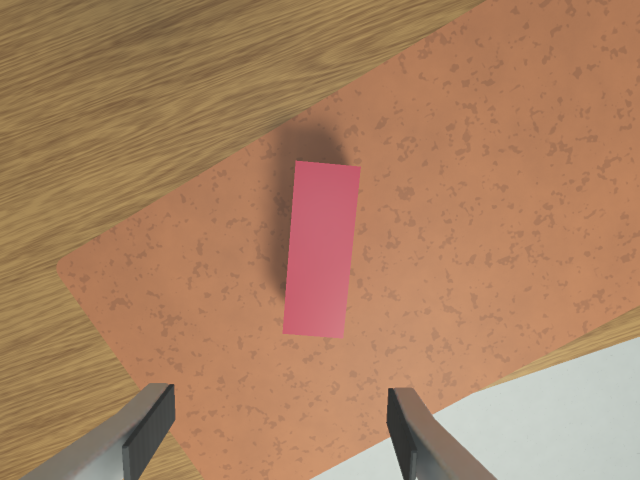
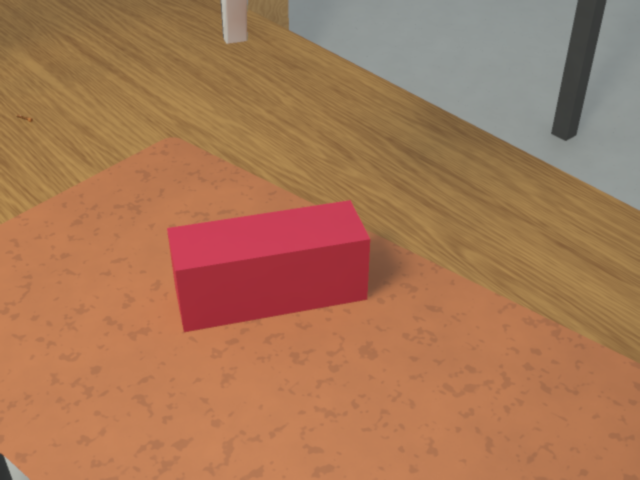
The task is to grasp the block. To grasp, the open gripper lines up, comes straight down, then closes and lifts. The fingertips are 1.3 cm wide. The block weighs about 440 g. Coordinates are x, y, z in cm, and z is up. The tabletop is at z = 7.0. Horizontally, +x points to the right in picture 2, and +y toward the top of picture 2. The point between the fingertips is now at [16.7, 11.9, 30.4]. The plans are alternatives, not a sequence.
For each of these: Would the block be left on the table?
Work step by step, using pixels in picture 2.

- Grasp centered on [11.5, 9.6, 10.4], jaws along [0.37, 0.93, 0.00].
Open fingertips: [142, 303] and [190, 247]
Their height above the table: 3.4 cm
Way in: clear.
The fingers overlap it by 2.8 cm from their tips.
They meet a corner or a slope.
That's too steep for friction to hold.
Answer: Yes

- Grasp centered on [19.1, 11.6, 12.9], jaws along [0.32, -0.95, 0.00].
Open fingertips: [255, 207] and [280, 261]
Their height above the table: 5.9 cm
Way in: clear.
The fingers overlap it by 0.3 cm from their tips.
Width at the pads: 5.3 cm
Once gripped, the pads press on it head-on.
Weight: about 440 g
Center of mass: [269, 264], 0.2 cm horizontally from the middle of where it's gripped
The pads can hold that.
Answer: No

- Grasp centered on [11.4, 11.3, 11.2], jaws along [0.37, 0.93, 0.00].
Open fingertips: [144, 280] and [191, 226]
Their height above the table: 4.2 cm
Way in: clear.
The fingers overlap it by 2.0 cm from their tips.
They meet a corner or a slope.
That's too steep for friction to hold.
Answer: Yes

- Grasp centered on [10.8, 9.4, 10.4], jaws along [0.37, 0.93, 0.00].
Open fingertips: [133, 305] and [181, 249]
Their height above the table: 3.4 cm
Way in: clear.
The fingers overlap it by 2.8 cm from their tips.
They only catch its edge, so the first finger pushes it aside.
Answer: Yes

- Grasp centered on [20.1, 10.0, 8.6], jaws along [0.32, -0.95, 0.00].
Open fingertips: [268, 261] and [293, 318]
Their height above the table: 1.6 cm
Way in: a finger hits the block at [257, 217].
Answer: Yes

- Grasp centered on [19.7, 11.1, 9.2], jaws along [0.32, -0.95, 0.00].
Open fingertips: [263, 248] and [288, 304]
Their height above the table: 2.2 cm
Way in: clear.
The fingers overlap it by 4.0 cm from their tips.
Width at the pads: 5.3 cm
Once gripped, the pads press on it head-on.
Weight: about 440 g
Center of mass: [269, 264], 0.4 cm horizontally from the middle of where it's gripped
The pads can hold that.
Answer: No
